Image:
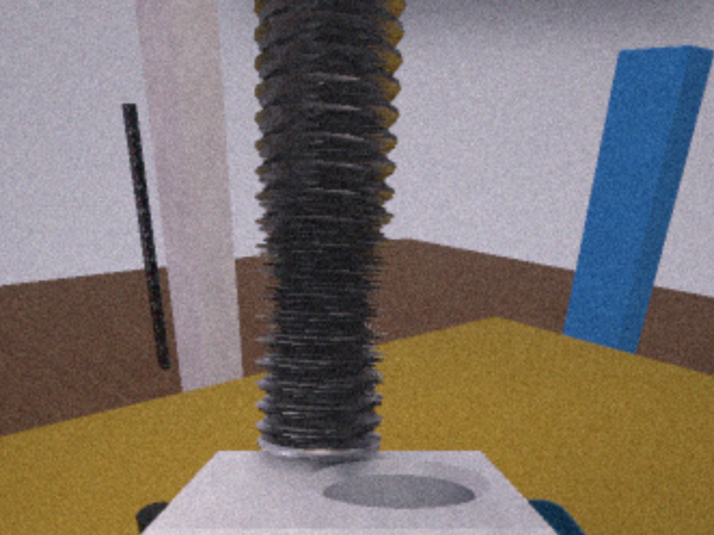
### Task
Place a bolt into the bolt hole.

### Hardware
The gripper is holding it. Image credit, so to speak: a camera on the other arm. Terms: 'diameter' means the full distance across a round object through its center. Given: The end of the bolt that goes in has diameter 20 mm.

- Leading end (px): (318, 447)
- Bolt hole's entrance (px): (398, 480)
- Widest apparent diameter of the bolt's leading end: 116 px
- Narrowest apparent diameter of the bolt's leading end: 26 px
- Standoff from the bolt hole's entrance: 1 mm
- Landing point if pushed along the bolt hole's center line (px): (318, 454)

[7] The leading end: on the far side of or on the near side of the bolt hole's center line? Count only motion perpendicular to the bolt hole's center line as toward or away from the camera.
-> Far side

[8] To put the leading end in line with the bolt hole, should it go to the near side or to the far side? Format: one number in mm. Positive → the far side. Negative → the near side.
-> -15

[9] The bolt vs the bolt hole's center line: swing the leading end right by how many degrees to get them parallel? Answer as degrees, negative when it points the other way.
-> +2.2

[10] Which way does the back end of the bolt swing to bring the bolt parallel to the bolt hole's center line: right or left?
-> Left
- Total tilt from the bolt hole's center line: 2.2°
